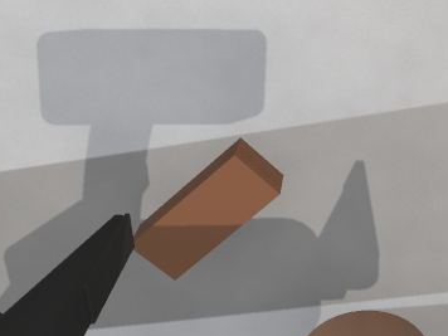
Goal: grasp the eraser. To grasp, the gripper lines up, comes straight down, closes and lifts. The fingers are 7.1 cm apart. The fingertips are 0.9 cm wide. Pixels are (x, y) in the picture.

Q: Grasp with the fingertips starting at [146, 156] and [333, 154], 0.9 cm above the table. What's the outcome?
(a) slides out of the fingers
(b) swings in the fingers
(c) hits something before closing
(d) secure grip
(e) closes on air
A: a
